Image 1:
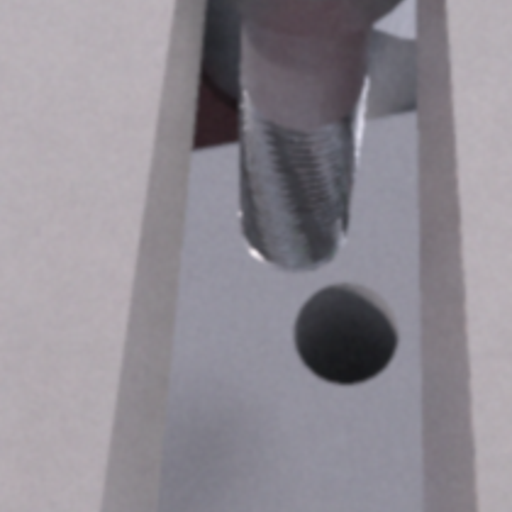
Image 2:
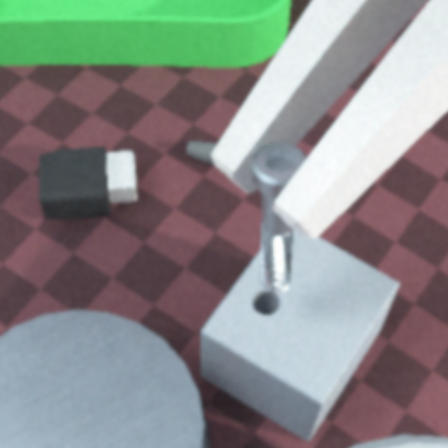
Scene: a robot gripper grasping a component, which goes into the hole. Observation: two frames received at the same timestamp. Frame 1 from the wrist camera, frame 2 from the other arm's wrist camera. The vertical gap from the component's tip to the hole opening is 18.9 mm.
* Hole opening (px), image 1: [346, 333]
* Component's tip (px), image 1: [293, 222]
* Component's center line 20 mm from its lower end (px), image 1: [301, 108]
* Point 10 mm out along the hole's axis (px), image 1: [342, 289]
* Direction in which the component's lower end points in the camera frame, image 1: [0.01, 0.52, 0.86]
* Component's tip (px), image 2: [275, 280]
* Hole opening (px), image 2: [266, 302]
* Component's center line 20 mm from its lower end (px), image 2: [277, 236]
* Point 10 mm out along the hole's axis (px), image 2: [268, 285]
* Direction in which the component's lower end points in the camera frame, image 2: [0.07, 0.40, 0.91]
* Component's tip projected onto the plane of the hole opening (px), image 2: [270, 313]
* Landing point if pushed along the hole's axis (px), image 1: [305, 310]
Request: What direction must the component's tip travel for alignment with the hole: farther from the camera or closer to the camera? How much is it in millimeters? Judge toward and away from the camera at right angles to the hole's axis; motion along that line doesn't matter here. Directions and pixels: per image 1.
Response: 2.2 mm closer
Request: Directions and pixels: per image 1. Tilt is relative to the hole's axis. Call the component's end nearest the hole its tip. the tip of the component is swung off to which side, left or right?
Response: left
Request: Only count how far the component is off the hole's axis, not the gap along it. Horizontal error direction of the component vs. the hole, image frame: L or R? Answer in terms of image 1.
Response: L
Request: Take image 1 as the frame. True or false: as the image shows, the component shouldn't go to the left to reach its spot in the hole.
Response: True
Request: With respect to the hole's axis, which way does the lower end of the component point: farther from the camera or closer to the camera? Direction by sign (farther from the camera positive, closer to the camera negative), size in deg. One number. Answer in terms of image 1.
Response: +1
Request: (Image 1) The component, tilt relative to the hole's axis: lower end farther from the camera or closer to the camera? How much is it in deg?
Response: 1° farther
